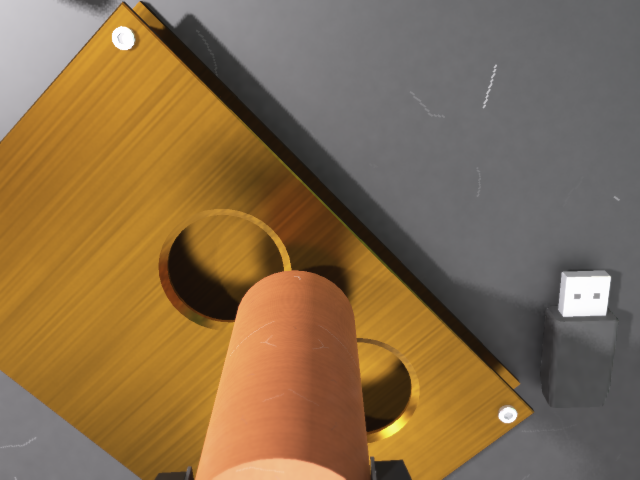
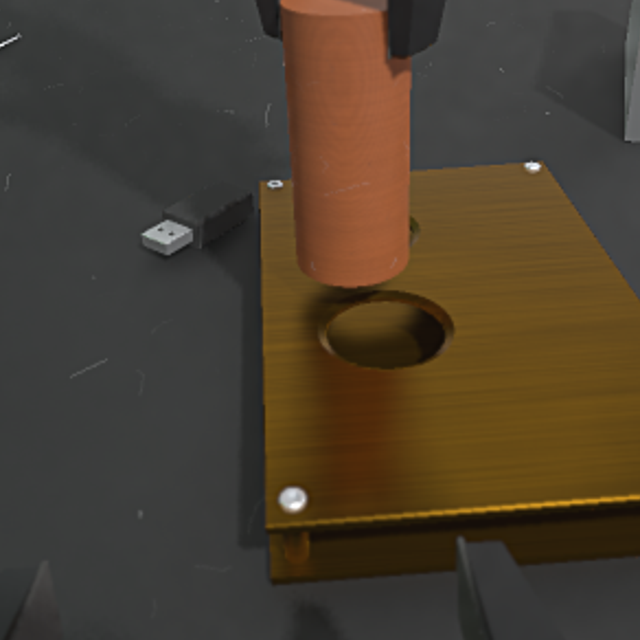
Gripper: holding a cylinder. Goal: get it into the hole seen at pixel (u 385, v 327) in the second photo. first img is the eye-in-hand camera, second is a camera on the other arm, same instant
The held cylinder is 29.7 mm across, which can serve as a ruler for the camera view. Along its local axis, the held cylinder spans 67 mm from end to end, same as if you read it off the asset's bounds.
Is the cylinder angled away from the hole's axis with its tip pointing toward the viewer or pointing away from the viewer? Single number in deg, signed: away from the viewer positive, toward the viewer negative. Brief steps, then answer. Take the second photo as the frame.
Tip at (352,257)
50 mm back along its center line: (347,73)
If it were straight, that would be at (347,74)
The difference has a component of 1.3 px away from the viewer
At about 1.43 px/mm, that's 1.3 / 1.43 = 0.9 mm
Its tail end leans asin(0.9 / 50) = 1° that way, so its tip points toward the viewer
Answer: -1
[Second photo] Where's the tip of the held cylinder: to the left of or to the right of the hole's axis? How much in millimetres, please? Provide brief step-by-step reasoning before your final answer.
Tip at (352,257), hole at (385,327)
Gap along the axis ≈ 9.1 mm
Pushed straight in, it lands at (353,285)
Its miss has a component of 31.8 px to the left
Scale that way ≈ 3.84 px/mm
Offset = 31.8 / 3.84 = 8.3 mm
Answer: left, 8.3 mm
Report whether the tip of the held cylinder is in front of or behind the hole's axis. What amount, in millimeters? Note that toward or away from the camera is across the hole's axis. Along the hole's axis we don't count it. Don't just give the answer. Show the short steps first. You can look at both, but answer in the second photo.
The second photo: tip at (352,257), hole at (385,327)
The first photo: tip at (295,324), hole at (224,272)
Let g be the gap along the axis, d the offset away from the second photo's camera, and s the offset to the right in the second photo
s ≈ -8.3 mm
In the second photo it looks 18.6 mm out along the axis: 0.81 g + 0.58 d + 0.01 s = 18.6
In the first photo it looks 20.9 mm across the axis (right is positive): 0.86 d - 0.51 s = 20.9
Solving: g = 9.2 mm, d = 19.4 mm
Answer: behind, 19.4 mm
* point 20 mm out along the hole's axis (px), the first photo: (212,306)
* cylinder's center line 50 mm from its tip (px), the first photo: (285,459)
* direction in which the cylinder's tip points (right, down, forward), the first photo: [0.00, -0.36, 0.93]
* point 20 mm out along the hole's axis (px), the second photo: (385,259)
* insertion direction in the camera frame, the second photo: [0.05, 0.85, 0.52]
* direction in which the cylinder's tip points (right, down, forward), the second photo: [0.05, 0.86, 0.50]
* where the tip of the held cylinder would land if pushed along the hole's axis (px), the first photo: (297,308)
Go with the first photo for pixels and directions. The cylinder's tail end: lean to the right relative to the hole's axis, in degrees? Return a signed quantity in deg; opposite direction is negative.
1
